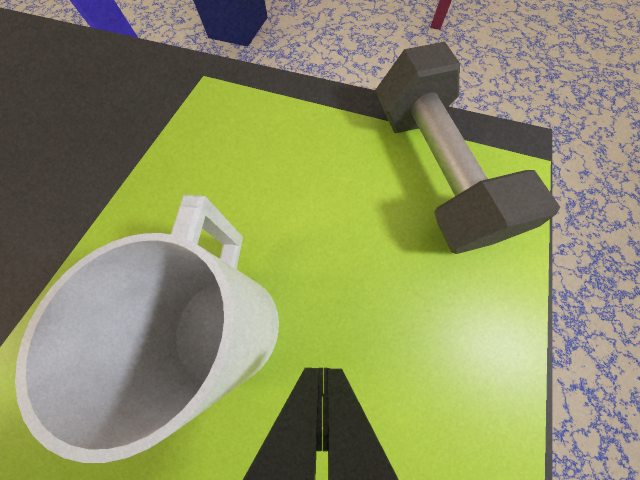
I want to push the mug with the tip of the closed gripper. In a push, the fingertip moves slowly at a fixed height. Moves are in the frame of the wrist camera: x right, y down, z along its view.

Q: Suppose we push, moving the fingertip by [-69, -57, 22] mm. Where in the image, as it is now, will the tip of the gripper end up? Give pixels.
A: [201, 251]

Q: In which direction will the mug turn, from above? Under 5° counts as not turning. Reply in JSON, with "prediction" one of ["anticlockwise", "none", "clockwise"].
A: {"prediction": "anticlockwise"}

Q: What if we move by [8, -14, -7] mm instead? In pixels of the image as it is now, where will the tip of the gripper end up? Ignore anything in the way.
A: [340, 351]

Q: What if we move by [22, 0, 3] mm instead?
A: [369, 370]
